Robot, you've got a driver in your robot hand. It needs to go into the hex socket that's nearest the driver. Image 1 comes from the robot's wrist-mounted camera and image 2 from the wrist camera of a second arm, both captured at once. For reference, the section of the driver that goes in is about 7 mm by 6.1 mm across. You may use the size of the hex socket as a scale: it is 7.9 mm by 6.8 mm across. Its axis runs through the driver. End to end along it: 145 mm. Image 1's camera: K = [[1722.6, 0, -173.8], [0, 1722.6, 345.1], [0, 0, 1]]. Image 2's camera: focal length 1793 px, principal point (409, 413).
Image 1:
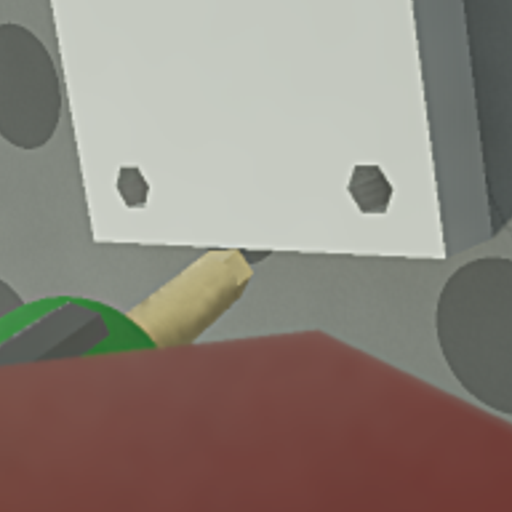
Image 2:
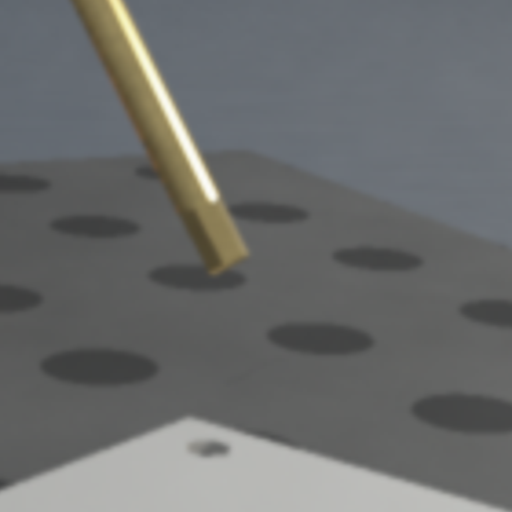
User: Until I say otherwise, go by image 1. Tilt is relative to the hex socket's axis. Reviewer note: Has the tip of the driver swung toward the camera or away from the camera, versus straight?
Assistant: The tip has swung 33° away from the camera.
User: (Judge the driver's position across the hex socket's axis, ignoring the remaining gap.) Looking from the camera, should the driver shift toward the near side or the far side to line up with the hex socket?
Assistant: Near side
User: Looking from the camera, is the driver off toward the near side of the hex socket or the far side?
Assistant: Far side
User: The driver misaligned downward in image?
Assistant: Yes
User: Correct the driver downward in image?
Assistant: No
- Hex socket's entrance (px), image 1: (370, 189)
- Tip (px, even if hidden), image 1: (226, 273)
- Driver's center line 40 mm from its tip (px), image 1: (149, 337)
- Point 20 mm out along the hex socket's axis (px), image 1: (267, 228)
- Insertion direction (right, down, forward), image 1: [0.82, -0.30, 0.49]
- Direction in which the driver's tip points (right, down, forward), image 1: [0.41, -0.21, 0.89]
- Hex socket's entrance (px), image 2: (207, 448)
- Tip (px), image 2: (229, 266)
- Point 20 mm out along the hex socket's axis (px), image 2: (213, 325)
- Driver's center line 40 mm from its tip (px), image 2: (109, 27)
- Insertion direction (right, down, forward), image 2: [-0.08, 0.94, 0.32]
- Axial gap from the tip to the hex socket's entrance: 28.5 mm
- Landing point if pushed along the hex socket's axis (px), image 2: (221, 442)
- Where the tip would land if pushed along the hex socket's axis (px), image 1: (374, 215)
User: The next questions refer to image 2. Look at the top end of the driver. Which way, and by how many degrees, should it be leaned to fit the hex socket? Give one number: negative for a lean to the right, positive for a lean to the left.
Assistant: -29°
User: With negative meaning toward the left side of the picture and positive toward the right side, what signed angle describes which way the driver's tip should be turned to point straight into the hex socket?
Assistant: -29°
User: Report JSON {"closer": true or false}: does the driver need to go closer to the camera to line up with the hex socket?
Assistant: {"closer": true}
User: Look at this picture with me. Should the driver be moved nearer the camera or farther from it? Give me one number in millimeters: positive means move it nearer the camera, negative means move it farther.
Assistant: +3.0 mm
